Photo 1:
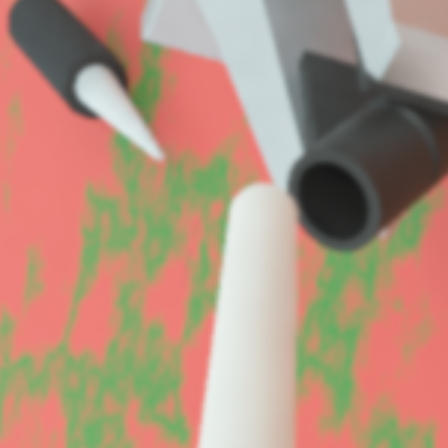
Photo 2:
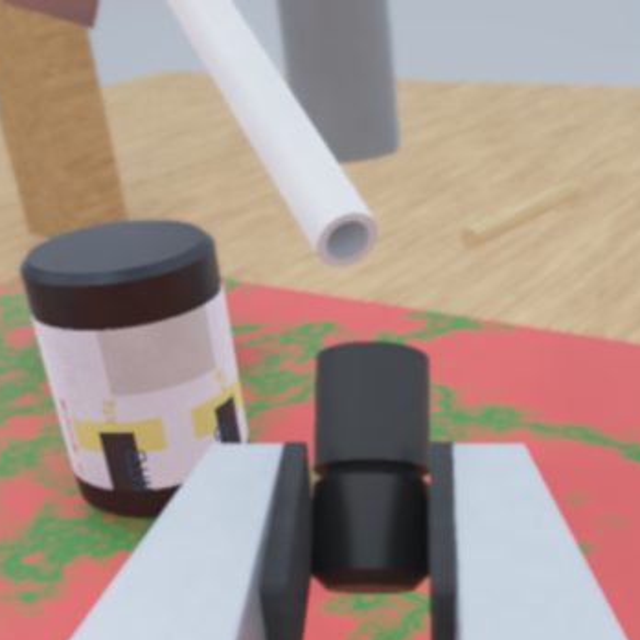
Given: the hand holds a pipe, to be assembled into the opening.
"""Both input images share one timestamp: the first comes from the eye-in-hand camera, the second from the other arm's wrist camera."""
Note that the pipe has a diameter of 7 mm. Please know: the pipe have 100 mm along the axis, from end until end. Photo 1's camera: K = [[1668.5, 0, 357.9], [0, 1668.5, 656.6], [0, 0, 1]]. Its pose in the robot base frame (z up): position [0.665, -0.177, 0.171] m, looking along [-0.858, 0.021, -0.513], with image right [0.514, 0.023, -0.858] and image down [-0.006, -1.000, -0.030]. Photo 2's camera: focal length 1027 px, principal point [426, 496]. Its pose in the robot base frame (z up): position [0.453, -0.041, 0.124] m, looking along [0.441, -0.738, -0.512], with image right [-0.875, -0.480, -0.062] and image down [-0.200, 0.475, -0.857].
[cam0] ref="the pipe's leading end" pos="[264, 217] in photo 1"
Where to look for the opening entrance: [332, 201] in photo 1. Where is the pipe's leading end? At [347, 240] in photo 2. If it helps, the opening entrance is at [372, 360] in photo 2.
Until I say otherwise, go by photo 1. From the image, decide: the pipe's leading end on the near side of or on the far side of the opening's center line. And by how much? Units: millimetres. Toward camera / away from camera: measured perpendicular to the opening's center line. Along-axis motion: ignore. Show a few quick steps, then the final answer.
Photo 1: tip at [264, 217], opening at [332, 201]
Photo 2: tip at [347, 240], opening at [372, 360]
Let g be the gap along the axis, d the offset away from photo 1's camera, and s the offset downward in photo 1
s ≈ -3.1 mm
In photo 1 it looks 6.6 mm out along the axis: 0.65 g + 0.76 d + 0.01 s = 6.6
In photo 2 it looks 12.3 mm out along the axis: 0.95 g + 0.11 d - 0.3 s = 12.3
Solving: g = 12.2 mm, d = -1.7 mm
Answer: 1.7 mm to the near side
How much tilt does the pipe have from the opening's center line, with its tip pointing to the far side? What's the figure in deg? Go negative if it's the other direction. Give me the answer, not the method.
32
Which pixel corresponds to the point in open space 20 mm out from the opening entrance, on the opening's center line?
[231, 282]
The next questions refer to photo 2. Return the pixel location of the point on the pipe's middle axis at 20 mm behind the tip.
[280, 132]
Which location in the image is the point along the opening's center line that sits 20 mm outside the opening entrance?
[374, 183]
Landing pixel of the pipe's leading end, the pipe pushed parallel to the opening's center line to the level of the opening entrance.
[345, 352]
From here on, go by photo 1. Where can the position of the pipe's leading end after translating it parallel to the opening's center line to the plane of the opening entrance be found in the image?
[325, 170]
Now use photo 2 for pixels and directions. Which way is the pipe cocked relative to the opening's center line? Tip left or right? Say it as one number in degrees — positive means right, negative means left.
23
